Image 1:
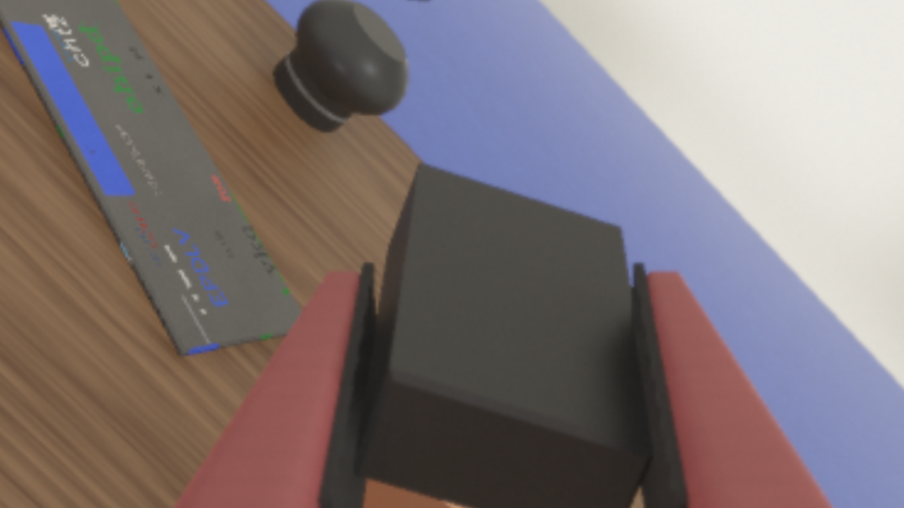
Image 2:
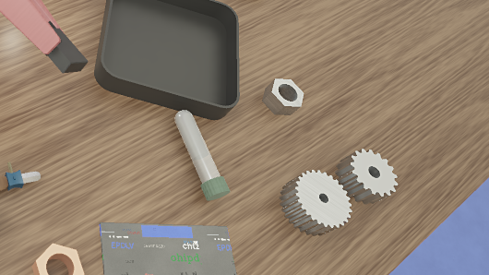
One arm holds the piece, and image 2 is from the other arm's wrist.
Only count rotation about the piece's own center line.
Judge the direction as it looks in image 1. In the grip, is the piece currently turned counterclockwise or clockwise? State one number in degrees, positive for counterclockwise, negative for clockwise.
-19
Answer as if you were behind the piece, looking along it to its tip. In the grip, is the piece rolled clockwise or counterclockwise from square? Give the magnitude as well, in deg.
19 degrees clockwise
